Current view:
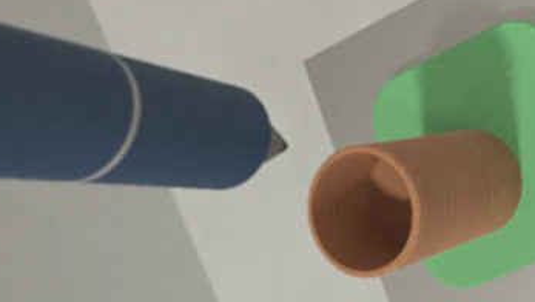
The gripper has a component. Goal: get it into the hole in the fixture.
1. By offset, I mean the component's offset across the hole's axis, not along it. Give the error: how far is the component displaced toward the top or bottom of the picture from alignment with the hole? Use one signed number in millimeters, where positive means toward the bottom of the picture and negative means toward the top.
-15.0 mm
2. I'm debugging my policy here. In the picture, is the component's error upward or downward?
Upward
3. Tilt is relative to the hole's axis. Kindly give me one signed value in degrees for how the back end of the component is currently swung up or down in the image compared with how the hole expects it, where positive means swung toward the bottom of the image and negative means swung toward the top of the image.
-6°
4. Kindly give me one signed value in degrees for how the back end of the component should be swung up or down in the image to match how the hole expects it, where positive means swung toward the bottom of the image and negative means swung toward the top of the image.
+6°
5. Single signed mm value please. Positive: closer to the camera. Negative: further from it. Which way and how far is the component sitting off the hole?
-13.4
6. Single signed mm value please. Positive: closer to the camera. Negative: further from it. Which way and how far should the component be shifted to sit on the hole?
13.4
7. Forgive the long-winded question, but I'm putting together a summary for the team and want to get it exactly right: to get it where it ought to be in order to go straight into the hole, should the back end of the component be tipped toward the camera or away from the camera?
Away
